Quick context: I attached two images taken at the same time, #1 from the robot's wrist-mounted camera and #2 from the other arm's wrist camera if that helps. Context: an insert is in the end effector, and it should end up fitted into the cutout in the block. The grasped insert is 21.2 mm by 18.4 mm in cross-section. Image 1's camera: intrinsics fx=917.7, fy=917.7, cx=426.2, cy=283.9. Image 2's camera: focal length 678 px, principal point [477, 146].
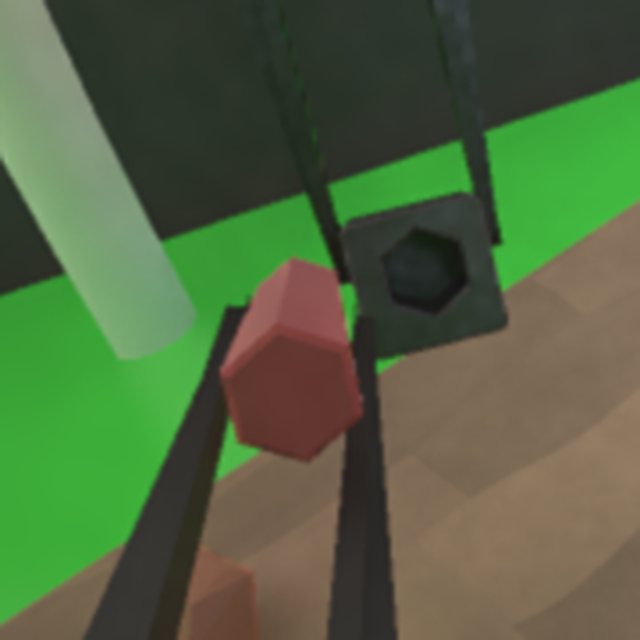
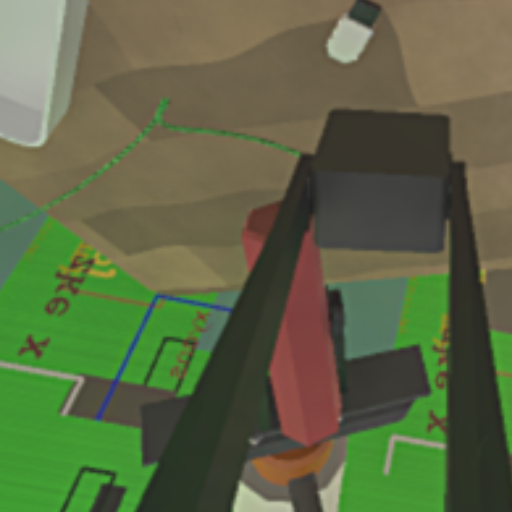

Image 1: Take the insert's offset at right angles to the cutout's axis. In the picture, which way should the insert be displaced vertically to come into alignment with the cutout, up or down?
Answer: Up
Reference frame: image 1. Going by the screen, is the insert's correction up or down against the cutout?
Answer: The correction is up on the screen.
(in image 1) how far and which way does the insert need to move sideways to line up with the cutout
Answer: 29.4 mm right
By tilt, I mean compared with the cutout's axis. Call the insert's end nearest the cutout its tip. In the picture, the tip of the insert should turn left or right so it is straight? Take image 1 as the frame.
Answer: right
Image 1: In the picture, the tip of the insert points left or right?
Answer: left
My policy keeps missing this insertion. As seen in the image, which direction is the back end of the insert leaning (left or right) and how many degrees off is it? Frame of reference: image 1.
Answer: Right, 4 degrees
